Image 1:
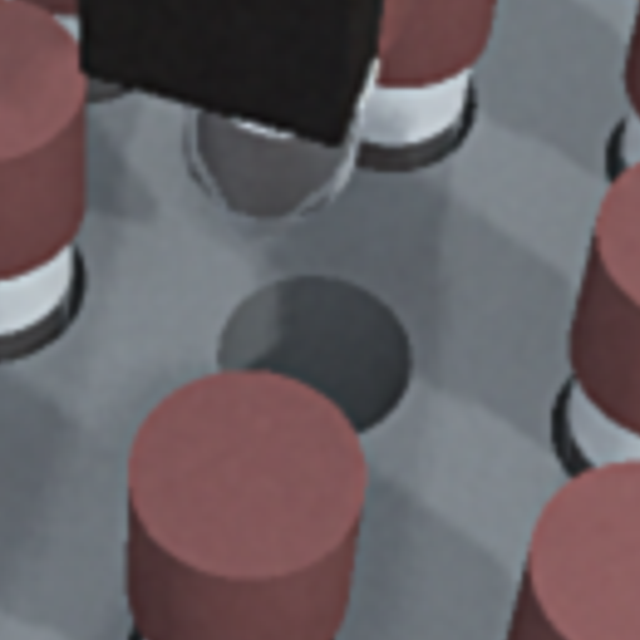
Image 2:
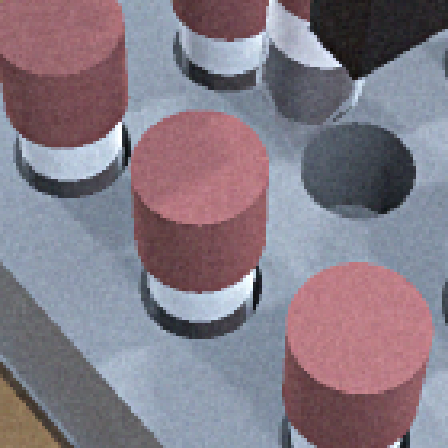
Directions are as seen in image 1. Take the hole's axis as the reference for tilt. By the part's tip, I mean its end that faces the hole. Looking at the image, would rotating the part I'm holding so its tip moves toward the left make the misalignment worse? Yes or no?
Yes

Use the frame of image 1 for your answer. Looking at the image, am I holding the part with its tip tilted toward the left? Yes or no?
Yes

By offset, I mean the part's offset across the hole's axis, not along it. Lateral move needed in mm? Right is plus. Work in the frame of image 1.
5.1 mm

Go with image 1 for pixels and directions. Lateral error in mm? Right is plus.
-5.1 mm

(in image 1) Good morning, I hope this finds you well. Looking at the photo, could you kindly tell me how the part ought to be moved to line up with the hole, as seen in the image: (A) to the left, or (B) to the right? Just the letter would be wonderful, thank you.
B

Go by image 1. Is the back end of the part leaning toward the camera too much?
Yes

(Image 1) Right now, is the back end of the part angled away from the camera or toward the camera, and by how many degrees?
Toward the camera, 4 degrees

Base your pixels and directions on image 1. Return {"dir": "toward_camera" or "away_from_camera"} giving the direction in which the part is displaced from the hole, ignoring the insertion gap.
{"dir": "away_from_camera"}

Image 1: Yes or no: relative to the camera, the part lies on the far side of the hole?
Yes
